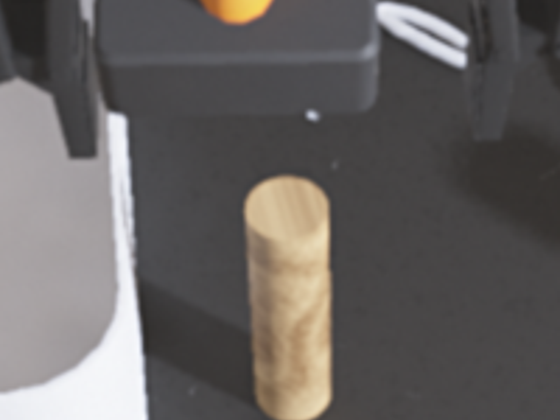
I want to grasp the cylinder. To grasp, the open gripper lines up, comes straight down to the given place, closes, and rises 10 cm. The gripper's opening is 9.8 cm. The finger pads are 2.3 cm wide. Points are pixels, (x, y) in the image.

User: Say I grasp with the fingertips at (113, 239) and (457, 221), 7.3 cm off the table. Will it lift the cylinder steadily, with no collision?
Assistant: Yes
